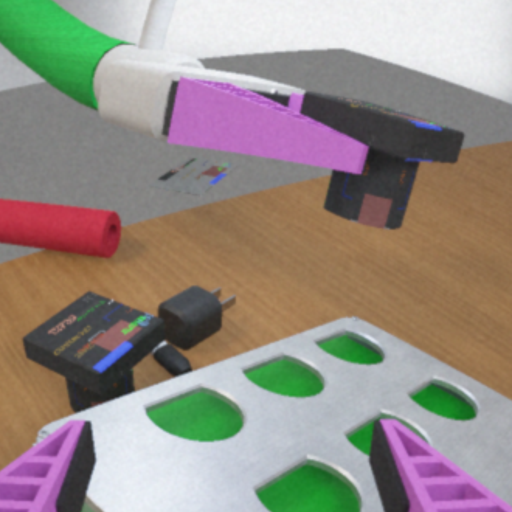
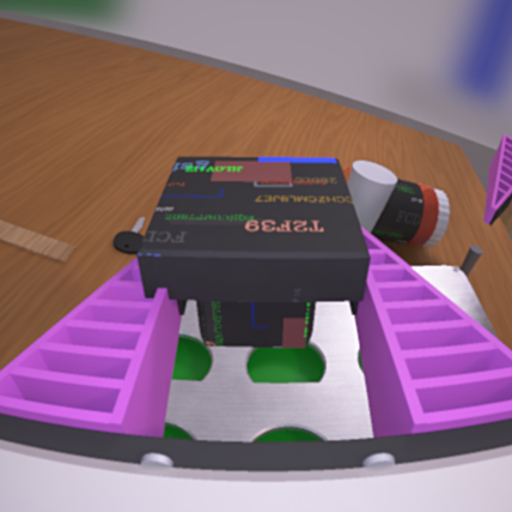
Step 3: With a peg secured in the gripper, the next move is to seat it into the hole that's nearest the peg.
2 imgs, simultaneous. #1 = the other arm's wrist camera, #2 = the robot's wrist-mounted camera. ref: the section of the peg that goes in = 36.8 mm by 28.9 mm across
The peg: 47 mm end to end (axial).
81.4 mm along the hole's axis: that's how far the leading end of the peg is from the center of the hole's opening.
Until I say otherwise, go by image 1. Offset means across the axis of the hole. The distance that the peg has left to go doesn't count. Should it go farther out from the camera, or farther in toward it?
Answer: Farther in toward the camera, 7.9 mm.
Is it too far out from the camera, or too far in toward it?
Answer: Too far out from the camera, 7.9 mm.
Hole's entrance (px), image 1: [284, 372]
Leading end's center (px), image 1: [361, 214]
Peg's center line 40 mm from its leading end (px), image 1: [384, 126]
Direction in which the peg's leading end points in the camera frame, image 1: [-0.19, 0.85, 0.49]
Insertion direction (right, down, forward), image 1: [-0.19, 0.85, 0.49]
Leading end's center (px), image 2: [256, 323]
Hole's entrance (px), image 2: [289, 463]
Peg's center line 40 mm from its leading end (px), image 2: [255, 218]
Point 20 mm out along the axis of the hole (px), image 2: [291, 441]
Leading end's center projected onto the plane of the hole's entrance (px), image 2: [257, 446]
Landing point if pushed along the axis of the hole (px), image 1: [315, 373]
